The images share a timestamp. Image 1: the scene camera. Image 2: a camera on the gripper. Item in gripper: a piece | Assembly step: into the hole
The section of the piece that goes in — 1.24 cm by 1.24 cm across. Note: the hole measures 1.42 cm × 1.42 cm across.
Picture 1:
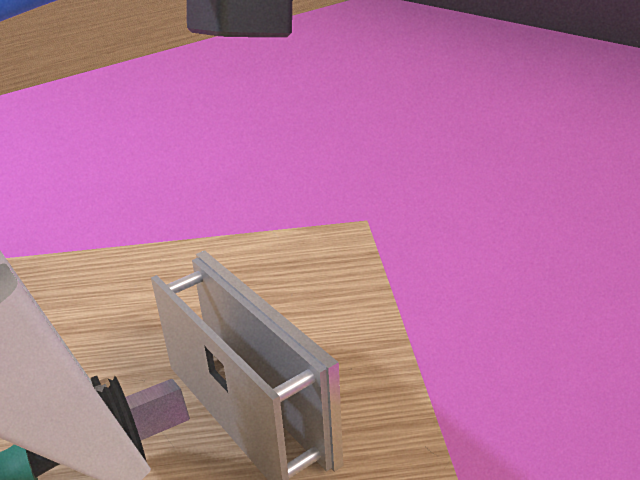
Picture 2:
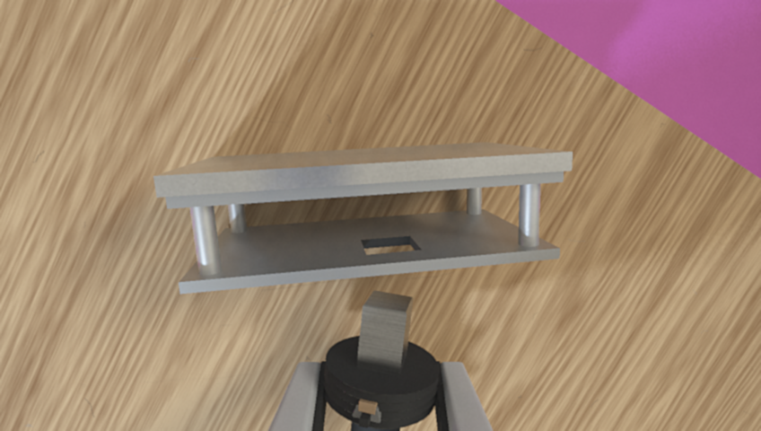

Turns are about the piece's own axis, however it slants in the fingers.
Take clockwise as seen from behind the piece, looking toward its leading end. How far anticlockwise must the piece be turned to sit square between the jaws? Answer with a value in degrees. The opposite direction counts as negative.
-13

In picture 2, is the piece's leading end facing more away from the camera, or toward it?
Toward

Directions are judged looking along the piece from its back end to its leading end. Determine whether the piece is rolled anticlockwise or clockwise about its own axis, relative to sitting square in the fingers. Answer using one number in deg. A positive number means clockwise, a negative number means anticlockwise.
-13
